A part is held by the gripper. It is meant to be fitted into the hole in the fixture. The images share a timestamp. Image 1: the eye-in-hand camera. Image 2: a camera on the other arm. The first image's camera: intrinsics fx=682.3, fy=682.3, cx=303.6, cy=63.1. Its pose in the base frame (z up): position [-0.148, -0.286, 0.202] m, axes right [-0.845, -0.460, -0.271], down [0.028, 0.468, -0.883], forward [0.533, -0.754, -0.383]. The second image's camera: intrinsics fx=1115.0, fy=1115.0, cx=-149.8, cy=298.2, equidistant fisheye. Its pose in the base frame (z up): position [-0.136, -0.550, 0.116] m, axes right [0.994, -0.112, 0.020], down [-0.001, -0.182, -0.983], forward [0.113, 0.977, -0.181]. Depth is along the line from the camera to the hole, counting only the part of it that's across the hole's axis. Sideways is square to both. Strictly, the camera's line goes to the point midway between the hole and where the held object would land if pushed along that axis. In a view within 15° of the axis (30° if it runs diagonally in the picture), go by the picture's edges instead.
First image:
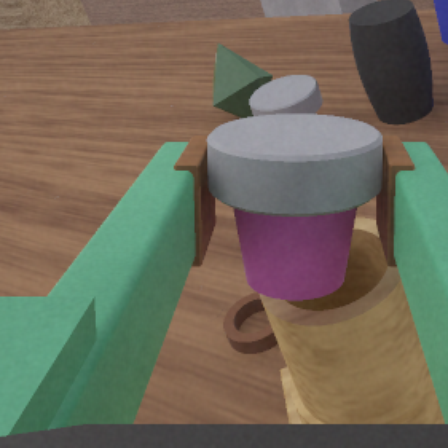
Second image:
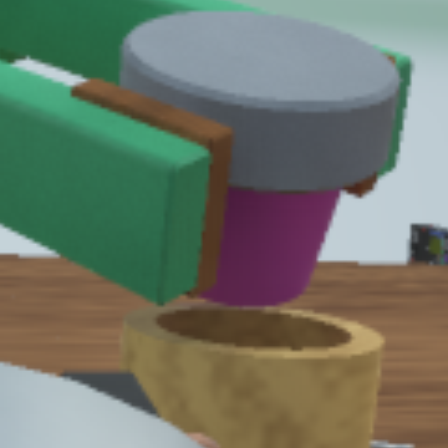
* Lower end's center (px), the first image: (295, 276)
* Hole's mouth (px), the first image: (331, 266)
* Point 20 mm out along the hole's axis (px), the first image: (311, 205)
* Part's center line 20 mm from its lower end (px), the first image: (295, 199)
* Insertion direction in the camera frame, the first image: [0.27, 0.88, 0.38]
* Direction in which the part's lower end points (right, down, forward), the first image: [0.00, 0.99, 0.15]
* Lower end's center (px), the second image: (236, 267)
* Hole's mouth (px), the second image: (253, 327)
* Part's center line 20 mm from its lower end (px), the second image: (251, 154)
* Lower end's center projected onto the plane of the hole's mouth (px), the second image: (233, 311)
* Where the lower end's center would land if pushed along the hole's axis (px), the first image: (303, 298)
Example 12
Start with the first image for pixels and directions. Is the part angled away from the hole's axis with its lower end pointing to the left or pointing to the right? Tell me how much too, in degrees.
Left, 18.1 degrees
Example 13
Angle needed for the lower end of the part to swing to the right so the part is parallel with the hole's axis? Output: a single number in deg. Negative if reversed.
18.1
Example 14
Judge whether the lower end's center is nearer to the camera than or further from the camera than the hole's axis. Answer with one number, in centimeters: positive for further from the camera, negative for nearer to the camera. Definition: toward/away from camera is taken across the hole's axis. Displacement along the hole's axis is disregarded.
-0.8
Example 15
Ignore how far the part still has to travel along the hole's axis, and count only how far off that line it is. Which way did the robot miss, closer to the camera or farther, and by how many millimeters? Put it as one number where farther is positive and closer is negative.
-8 mm
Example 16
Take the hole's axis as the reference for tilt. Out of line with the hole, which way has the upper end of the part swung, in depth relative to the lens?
Away from the lens
